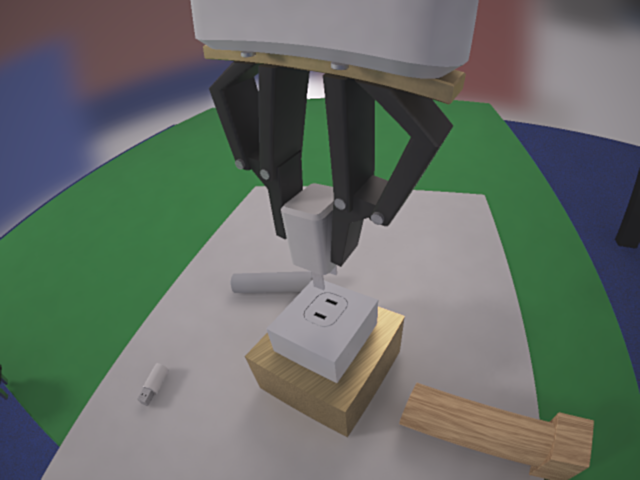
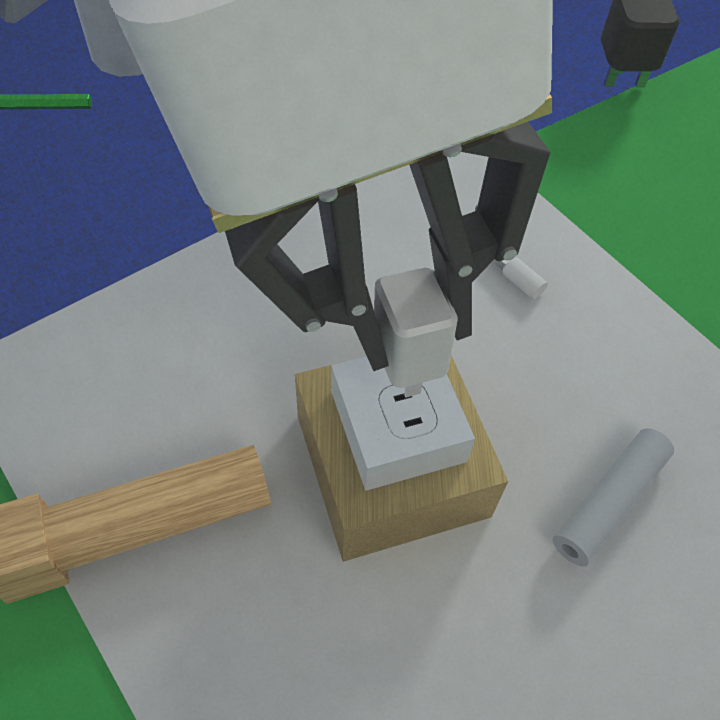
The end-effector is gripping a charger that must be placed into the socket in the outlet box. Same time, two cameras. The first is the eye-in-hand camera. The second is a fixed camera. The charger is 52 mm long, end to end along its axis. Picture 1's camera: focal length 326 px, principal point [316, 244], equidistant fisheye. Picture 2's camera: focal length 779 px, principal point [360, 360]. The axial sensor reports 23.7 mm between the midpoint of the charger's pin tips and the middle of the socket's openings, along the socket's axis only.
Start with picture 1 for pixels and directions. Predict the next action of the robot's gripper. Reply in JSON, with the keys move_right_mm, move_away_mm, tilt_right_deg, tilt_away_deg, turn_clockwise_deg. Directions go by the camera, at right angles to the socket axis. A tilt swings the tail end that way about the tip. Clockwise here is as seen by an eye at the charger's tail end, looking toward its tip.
{"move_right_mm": -2.0, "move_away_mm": 1.5, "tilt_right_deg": 1, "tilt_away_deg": 2, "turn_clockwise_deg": 0}
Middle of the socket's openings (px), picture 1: [325, 308]
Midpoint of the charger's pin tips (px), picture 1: [325, 280]
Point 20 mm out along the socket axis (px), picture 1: [322, 284]
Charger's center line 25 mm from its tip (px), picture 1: [321, 244]
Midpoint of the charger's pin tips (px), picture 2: [407, 381]
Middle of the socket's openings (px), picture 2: [407, 409]
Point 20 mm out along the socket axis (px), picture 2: [412, 384]
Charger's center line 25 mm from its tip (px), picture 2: [411, 343]
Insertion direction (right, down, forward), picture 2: [-0.03, 0.54, 0.84]
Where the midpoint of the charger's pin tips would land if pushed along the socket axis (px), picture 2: [402, 410]
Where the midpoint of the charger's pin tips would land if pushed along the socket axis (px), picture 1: [329, 310]
